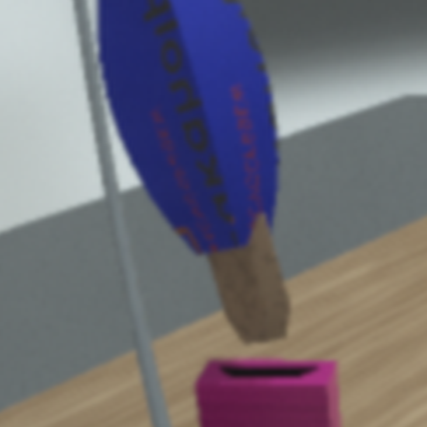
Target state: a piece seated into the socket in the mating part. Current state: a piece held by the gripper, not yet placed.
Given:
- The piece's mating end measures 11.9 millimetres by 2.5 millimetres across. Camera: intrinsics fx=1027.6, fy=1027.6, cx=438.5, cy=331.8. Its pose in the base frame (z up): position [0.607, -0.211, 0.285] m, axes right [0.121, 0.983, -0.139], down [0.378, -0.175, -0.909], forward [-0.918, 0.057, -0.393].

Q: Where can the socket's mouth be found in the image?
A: (266, 371)
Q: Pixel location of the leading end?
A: (261, 341)
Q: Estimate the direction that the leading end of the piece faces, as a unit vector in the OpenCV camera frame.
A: [0.25, 0.95, 0.18]
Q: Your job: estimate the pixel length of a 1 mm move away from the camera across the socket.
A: 3.5
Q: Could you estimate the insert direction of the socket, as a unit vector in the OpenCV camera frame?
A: [0.02, 0.91, 0.41]
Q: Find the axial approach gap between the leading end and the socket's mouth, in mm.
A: 4.1 mm
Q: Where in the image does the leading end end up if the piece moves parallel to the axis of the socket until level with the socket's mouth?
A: (264, 371)
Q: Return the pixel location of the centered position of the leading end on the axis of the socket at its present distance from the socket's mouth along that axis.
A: (263, 341)
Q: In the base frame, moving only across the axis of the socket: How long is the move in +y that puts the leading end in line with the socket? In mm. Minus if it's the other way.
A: 0.3
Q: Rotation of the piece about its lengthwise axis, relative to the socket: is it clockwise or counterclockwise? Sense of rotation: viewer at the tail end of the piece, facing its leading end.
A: clockwise
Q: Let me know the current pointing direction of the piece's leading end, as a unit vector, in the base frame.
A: [0.22, 0.09, -0.97]
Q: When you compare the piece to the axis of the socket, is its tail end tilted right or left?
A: left
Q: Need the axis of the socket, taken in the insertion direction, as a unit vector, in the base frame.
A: [-0.03, -0.12, -0.99]
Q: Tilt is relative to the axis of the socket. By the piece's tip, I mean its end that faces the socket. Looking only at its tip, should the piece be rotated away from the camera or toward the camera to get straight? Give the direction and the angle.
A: Away from the camera, 15.4°
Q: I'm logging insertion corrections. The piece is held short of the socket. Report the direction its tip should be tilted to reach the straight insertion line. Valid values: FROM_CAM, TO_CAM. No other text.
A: FROM_CAM
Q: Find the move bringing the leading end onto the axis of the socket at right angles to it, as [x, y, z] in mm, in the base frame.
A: [0.0, 0.3, 0.0]
